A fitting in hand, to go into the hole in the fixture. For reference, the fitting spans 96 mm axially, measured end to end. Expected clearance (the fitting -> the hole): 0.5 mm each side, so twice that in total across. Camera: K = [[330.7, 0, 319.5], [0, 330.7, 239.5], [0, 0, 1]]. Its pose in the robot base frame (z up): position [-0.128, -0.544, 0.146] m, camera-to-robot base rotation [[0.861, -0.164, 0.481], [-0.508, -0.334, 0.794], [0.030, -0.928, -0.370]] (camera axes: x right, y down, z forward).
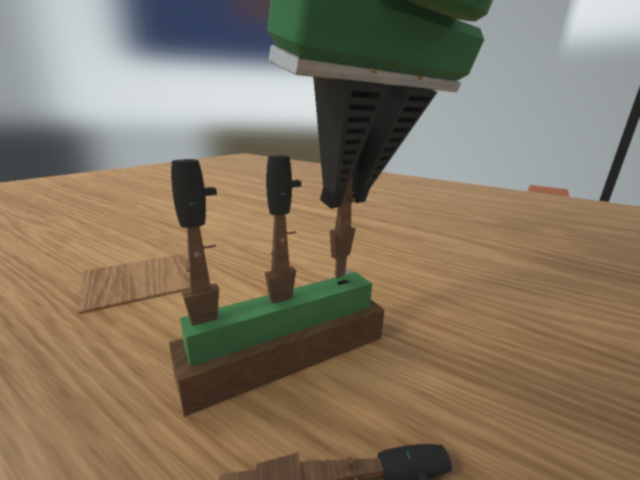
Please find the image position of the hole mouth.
[342, 282]
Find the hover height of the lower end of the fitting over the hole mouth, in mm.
2 mm
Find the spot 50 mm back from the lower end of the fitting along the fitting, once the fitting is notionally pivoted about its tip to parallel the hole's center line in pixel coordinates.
[343, 202]
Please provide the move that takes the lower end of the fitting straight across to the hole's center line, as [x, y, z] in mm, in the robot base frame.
[0.1, -4.7, 0.0]
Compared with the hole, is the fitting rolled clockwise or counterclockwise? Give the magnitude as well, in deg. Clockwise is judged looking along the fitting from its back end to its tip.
Can't tell exactly from this view: somewhere between 19 degrees clockwise and 17 degrees counterclockwise. A closer look or another angle would help.
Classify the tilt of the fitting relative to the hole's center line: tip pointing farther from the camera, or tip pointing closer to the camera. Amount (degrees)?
0 degrees
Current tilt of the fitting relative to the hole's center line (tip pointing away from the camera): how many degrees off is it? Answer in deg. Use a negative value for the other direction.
0
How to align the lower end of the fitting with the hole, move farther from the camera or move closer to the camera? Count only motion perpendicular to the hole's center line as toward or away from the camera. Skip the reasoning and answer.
Closer
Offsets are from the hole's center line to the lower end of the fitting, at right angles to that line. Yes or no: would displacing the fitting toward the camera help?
Yes
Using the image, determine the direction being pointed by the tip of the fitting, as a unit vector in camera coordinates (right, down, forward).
[-0.05, 0.92, 0.38]
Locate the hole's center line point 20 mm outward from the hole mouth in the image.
[344, 253]
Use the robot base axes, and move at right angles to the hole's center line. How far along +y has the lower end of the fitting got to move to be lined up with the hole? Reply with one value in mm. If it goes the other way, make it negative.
-5
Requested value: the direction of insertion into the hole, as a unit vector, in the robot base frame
[0.00, 0.00, -1.00]
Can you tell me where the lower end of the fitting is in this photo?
[338, 276]
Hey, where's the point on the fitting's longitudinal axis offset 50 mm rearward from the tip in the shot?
[345, 202]
